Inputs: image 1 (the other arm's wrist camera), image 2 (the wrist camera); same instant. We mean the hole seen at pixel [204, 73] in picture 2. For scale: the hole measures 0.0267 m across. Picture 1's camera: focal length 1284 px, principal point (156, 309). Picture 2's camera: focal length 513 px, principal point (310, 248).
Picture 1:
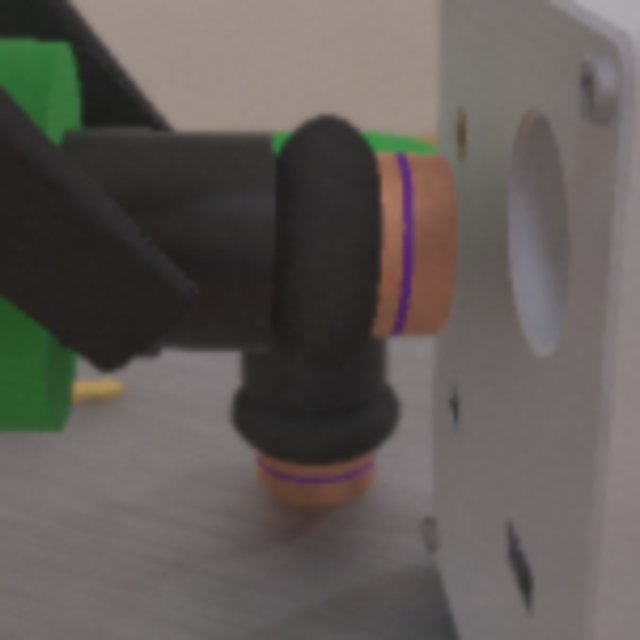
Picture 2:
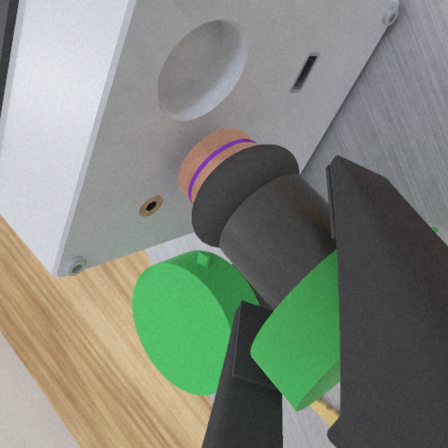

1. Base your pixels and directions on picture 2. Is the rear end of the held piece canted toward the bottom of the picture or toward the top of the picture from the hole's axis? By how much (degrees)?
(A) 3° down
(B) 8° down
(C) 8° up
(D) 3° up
A
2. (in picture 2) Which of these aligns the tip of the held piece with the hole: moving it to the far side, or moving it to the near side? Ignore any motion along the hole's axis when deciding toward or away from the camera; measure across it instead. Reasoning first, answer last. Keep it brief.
Picture 2: tip at (213, 161), hole at (204, 73)
Picture 1: tip at (440, 245), hole at (535, 232)
Let g be the gap along the axis, d the offset away from picture 2's camera, and s the offset downward in picture 2
s ≈ 15.6 mm
In picture 2 it looks 17.0 mm out along the axis: 0.82 g + 0.57 d - 0.04 s = 17.0
In picture 1 it looks 1.1 mm across the axis (down is positive): 0.62 d - 0.78 s = 1.1
Solving: g = 6.6 mm, d = 21.4 mm
So: near side
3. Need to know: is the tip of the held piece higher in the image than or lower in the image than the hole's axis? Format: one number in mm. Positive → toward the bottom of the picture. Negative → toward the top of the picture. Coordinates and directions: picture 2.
15.6
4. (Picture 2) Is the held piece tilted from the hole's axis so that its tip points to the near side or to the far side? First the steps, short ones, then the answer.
If it were straight, the held piece would be seen about 61° from end-on
It's seen about 59° from end-on
Its rear end leans 61 - 59 = 2° to the near side, so its tip points to the far side
So: far side
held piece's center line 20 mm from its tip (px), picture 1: (293, 243)
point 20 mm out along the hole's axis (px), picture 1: (360, 241)
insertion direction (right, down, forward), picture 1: [1.00, -0.05, -0.05]
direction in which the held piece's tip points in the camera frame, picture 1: [1.00, 0.02, -0.04]
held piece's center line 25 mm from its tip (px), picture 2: (268, 220)
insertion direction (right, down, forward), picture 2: [-0.70, -0.67, 0.25]
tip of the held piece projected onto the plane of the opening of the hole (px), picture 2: (198, 147)
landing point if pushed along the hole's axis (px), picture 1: (488, 243)
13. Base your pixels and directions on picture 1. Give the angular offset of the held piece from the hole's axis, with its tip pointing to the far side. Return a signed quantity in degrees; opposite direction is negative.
1
